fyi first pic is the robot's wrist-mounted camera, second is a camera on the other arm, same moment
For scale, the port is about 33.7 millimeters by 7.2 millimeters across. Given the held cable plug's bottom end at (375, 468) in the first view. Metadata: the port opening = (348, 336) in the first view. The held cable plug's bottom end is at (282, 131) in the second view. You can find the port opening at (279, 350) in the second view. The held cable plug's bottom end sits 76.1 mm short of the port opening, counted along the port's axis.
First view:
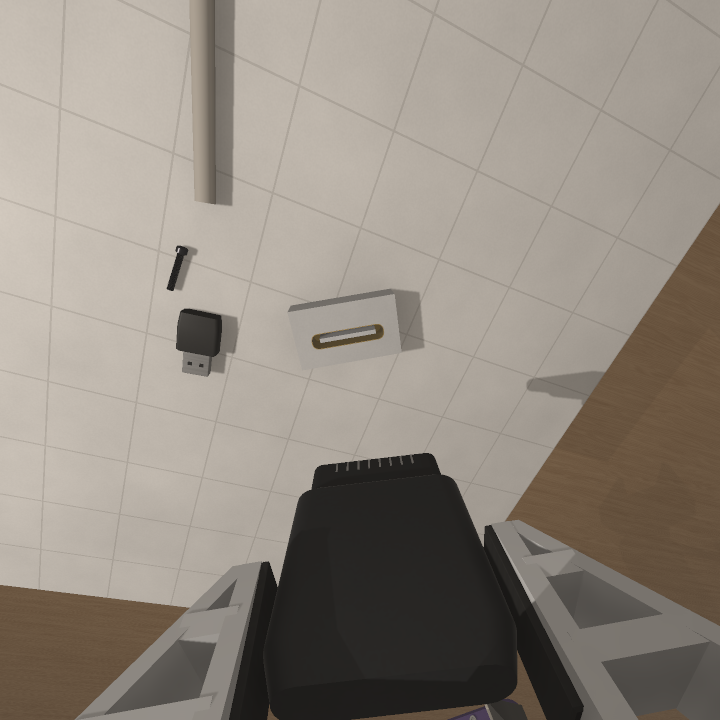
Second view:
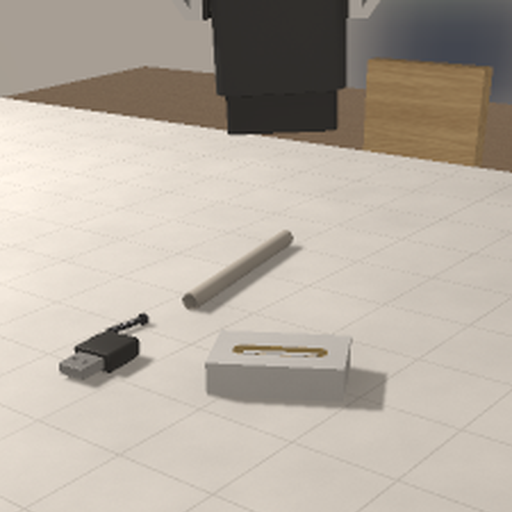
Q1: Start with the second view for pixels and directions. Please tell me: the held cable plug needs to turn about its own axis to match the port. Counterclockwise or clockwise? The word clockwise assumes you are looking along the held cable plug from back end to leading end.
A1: counterclockwise
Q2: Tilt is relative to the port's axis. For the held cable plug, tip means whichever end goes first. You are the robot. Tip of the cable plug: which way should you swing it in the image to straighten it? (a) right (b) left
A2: b
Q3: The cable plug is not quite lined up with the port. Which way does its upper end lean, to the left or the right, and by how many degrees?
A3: To the left, 2°
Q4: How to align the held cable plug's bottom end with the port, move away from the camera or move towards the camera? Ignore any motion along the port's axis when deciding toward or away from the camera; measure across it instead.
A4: away
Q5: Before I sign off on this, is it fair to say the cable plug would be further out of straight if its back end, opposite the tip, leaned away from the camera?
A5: Yes
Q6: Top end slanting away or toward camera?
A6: away
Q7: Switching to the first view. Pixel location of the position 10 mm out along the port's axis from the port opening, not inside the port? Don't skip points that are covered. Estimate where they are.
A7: (348, 344)
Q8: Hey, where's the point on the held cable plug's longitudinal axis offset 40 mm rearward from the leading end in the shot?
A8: (388, 626)
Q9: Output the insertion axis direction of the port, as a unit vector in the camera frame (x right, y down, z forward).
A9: [-0.10, -0.38, 0.92]
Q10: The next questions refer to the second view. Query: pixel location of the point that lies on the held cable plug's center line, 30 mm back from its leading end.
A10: (278, 17)
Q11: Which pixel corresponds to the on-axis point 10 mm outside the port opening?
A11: (279, 324)
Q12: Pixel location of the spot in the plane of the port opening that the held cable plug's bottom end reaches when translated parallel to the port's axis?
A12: (281, 365)
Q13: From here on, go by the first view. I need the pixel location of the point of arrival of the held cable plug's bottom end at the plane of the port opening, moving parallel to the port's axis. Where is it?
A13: (357, 359)
